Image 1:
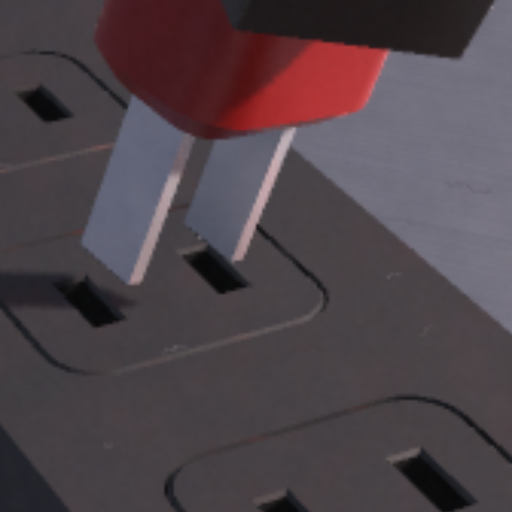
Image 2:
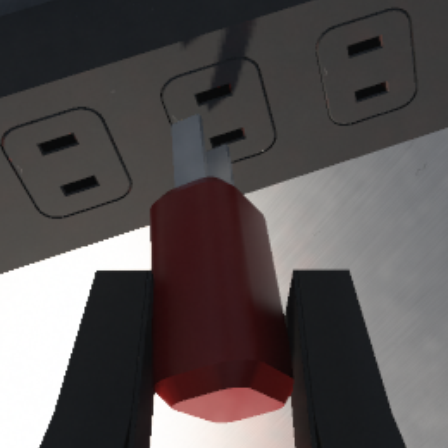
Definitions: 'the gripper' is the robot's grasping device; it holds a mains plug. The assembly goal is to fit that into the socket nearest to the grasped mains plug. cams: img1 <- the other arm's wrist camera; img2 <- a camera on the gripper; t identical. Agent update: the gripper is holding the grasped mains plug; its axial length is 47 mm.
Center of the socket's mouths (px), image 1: [151, 284]
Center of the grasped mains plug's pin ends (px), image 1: [161, 255]
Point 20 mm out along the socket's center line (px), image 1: [160, 82]
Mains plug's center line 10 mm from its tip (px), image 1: [199, 155]
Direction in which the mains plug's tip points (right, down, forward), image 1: [-0.30, 0.74, 0.61]
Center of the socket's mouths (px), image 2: [221, 117]
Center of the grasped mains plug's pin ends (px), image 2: [200, 135]
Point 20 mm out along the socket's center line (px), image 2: [239, 179]
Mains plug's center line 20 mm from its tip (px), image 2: [210, 225]
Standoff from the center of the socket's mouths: 6 mm
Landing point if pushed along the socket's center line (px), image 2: [196, 116]
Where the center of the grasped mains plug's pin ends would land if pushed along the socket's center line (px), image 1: [158, 317]

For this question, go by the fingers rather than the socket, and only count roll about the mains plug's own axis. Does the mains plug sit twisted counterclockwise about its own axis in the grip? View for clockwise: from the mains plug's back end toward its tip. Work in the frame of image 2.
Yes

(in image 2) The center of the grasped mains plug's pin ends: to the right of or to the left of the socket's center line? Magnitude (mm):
5 mm left

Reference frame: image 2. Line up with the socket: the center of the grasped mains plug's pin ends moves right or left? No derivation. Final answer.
Right

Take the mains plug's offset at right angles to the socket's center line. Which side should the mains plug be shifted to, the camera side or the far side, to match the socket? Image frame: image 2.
The far side, 2 mm.

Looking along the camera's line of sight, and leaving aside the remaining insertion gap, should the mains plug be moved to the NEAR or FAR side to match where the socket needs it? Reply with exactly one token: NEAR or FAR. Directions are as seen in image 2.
FAR

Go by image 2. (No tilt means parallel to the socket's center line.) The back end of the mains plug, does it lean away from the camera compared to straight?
Yes

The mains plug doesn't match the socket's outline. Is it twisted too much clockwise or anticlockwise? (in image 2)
anticlockwise

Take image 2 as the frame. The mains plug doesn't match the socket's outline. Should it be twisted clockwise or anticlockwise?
clockwise

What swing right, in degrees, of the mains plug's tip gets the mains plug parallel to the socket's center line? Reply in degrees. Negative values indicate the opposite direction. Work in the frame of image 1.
16

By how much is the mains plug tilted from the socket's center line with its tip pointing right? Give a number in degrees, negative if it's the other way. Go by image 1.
-16
